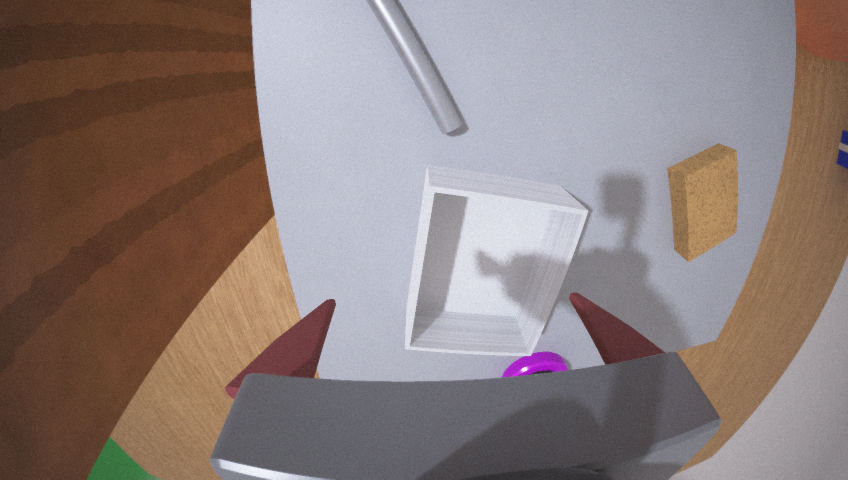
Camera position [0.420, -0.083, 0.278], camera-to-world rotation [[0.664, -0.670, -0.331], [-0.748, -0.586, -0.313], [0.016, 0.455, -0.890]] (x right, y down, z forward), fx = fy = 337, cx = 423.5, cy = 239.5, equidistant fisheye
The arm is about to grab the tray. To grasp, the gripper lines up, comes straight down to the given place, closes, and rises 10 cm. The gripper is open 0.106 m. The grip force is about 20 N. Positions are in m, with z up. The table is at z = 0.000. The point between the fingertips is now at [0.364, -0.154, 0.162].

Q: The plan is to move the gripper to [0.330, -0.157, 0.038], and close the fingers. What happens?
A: It's held firmly, and lifts cleanly.

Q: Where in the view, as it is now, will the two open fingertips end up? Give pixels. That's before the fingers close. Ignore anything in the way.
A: [347, 234] and [479, 232]
